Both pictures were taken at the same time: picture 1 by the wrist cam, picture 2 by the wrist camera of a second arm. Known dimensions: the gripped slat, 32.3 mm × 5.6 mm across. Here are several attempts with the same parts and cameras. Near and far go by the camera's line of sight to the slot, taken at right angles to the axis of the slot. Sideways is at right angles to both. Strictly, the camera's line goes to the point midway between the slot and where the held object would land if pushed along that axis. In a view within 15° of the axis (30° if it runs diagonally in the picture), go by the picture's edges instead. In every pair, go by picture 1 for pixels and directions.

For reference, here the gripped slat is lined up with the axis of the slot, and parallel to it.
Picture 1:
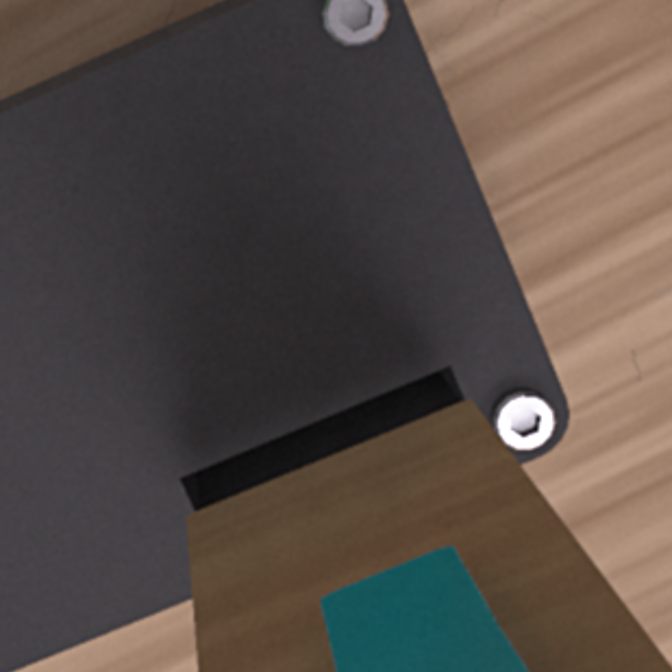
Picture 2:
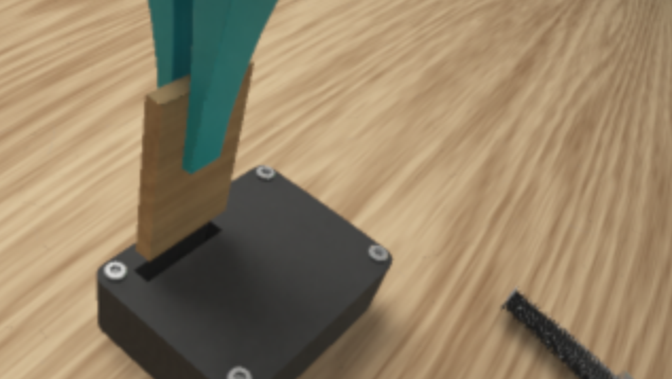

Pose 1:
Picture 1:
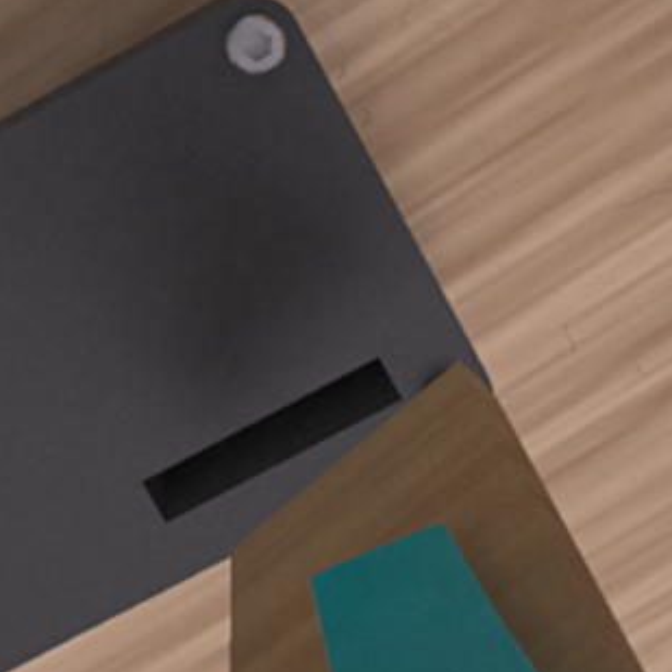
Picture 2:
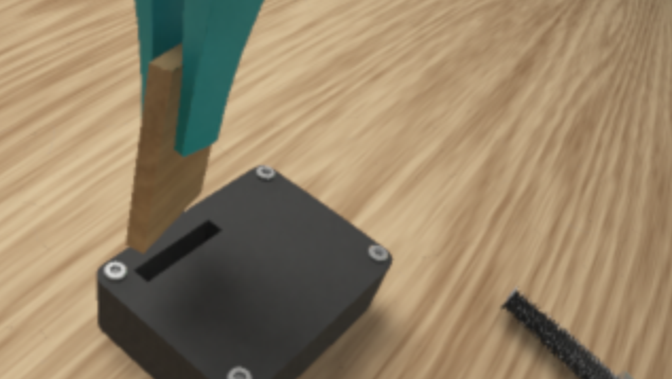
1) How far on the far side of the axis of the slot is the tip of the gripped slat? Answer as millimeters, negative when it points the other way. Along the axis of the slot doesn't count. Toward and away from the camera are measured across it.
-2
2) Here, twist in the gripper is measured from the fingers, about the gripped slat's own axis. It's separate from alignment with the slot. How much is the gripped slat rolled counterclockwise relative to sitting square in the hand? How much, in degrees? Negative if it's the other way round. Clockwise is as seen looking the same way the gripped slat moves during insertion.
20
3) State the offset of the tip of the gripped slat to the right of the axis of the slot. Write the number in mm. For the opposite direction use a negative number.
8
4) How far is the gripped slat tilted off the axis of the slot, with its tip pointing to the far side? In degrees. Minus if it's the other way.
-1
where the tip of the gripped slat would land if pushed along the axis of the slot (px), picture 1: [331, 406]

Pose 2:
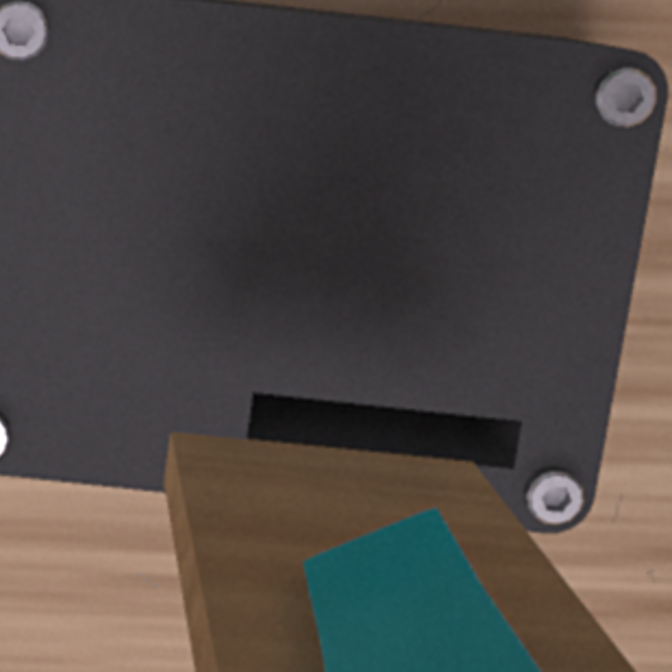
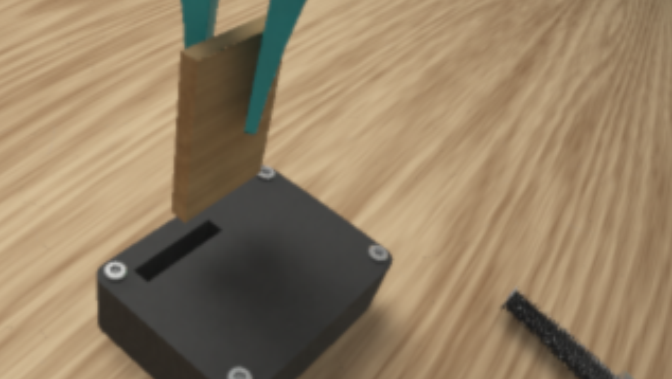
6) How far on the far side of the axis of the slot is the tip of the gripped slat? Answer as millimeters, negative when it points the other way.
-7
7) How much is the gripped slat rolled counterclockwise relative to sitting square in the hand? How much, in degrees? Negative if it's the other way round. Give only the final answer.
-31
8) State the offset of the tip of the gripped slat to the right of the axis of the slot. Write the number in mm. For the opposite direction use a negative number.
-9
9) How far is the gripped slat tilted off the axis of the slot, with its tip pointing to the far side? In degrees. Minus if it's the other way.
-2
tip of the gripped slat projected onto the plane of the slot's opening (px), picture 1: [295, 403]
